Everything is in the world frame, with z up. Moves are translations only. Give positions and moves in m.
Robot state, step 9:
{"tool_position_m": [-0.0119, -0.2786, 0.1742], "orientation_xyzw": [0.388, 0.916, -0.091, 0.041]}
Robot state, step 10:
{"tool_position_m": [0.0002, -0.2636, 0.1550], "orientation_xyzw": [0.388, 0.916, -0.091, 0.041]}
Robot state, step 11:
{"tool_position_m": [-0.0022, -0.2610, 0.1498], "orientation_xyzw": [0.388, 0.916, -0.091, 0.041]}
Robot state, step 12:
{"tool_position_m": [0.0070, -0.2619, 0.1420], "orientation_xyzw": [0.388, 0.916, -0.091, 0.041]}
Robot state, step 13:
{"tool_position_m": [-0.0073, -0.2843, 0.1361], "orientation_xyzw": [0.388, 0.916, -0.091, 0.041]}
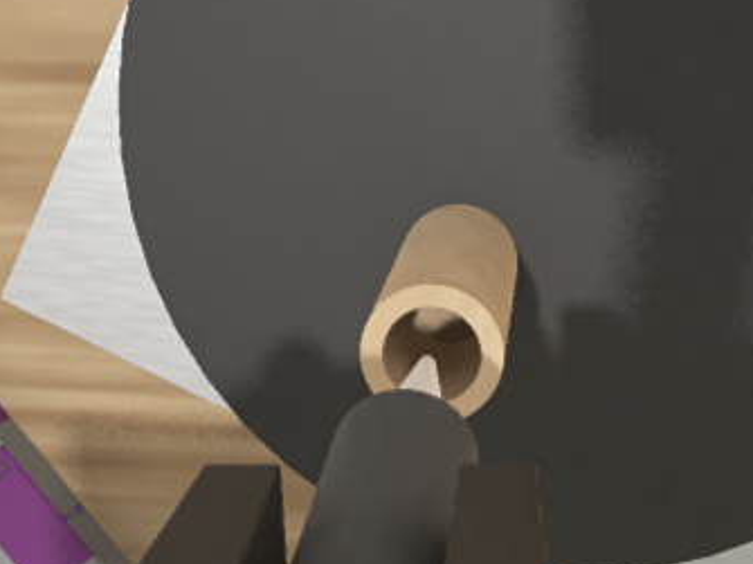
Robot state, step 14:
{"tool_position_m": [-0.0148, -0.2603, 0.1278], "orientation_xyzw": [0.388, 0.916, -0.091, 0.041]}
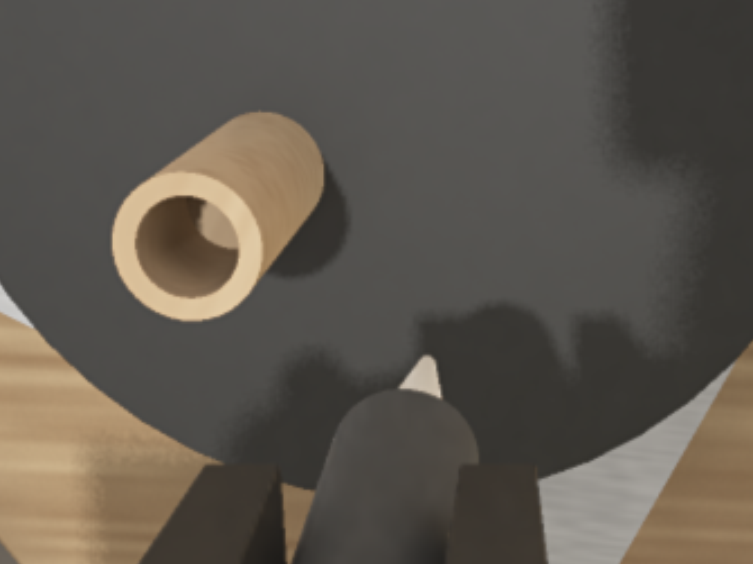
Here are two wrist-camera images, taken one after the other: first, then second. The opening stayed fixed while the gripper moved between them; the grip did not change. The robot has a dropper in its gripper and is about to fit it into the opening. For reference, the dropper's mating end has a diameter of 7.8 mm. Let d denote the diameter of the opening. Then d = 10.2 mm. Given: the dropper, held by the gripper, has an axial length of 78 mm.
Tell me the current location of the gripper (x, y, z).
[-0.0148, -0.2603, 0.1278]
